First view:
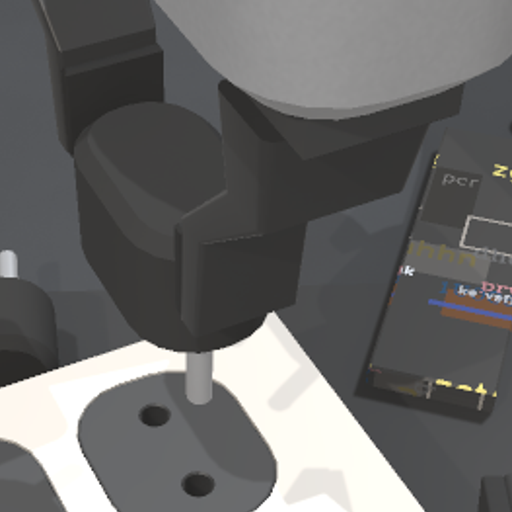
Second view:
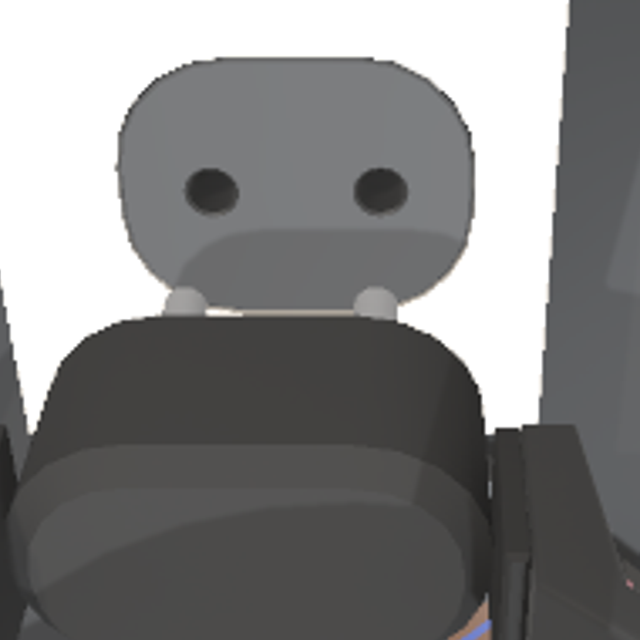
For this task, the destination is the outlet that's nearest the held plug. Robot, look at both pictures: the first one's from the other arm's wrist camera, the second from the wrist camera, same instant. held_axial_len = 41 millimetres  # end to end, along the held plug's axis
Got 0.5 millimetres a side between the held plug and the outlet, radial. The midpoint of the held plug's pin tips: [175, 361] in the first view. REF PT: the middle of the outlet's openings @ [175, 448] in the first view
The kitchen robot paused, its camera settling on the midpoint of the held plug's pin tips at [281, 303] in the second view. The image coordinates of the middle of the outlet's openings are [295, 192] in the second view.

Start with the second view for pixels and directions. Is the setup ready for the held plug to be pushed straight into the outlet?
Yes. It's lined up and straight, so guide it straight in.
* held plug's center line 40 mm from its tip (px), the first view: [171, 170]
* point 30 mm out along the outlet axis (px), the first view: [173, 330]
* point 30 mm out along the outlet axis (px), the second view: [277, 341]
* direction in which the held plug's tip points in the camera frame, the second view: [0.04, -0.61, 0.79]
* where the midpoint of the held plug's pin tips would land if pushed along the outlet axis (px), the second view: [294, 194]
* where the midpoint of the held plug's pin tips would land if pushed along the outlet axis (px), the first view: [177, 448]
